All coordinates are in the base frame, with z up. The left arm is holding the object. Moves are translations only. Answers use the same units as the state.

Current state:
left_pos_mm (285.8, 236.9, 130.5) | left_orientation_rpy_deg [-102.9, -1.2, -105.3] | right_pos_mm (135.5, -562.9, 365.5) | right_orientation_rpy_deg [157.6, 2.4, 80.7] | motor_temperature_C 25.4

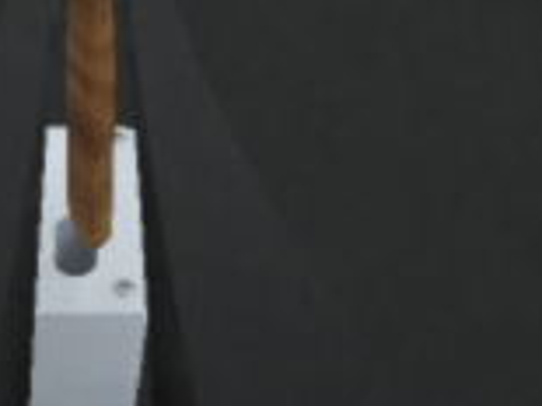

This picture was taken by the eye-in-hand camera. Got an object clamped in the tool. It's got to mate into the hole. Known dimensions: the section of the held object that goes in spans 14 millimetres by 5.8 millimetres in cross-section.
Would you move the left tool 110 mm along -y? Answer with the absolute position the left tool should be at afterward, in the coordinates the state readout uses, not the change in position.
(285.8, 126.9, 130.5)
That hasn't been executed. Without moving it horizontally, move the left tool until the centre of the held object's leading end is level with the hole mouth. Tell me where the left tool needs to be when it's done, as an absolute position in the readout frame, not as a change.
(285.8, 236.9, 120.9)
